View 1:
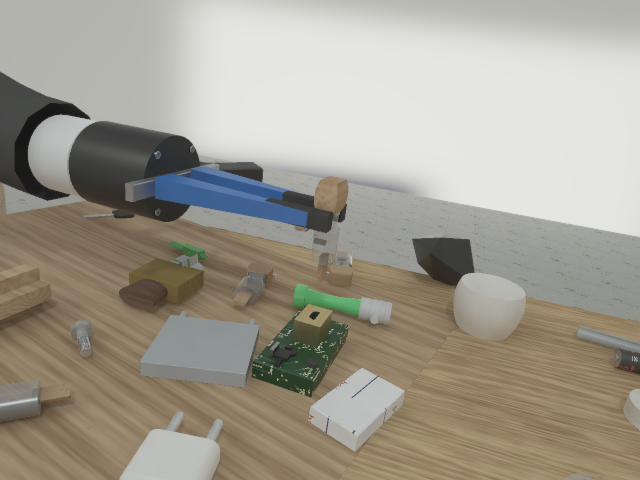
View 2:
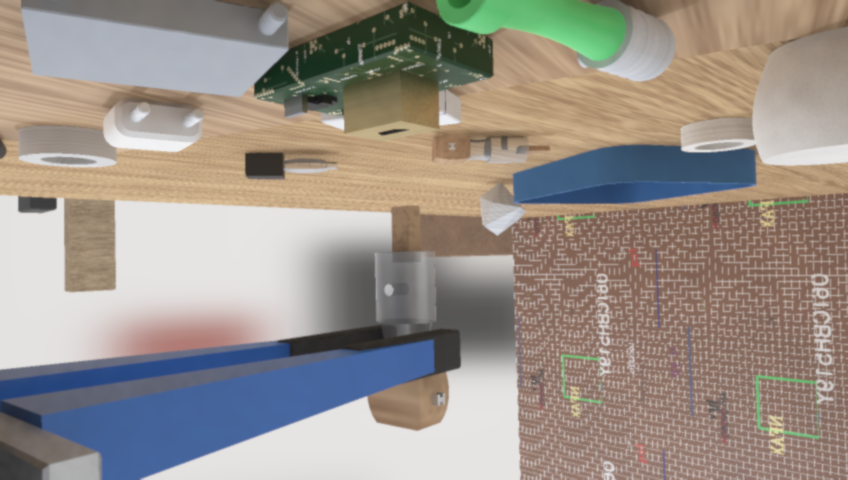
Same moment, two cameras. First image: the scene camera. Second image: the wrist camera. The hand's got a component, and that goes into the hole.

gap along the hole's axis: 22.6 mm
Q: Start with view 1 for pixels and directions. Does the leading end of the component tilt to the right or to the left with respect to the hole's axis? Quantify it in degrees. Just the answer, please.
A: 0°
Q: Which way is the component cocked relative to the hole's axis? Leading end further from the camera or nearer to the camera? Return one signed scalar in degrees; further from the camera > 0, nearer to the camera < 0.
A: 0
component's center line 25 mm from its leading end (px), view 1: (325, 241)
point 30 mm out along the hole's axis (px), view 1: (319, 270)
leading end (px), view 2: (403, 206)
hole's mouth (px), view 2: (391, 131)
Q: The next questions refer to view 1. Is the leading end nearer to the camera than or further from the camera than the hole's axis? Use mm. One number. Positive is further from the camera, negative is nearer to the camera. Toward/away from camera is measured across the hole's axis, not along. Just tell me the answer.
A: 4.0
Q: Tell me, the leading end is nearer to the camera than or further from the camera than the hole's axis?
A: further
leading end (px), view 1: (320, 279)
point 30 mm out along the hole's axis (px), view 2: (394, 232)
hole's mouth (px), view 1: (314, 315)
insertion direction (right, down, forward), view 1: [-0.12, 0.93, 0.34]
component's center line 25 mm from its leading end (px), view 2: (405, 292)
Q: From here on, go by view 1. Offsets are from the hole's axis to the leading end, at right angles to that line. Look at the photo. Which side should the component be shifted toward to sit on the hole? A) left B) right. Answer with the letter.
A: A
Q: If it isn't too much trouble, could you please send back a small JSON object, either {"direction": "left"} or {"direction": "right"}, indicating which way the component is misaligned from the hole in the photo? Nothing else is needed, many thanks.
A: {"direction": "right"}
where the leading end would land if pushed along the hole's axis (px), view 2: (401, 129)
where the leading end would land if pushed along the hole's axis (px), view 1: (316, 312)
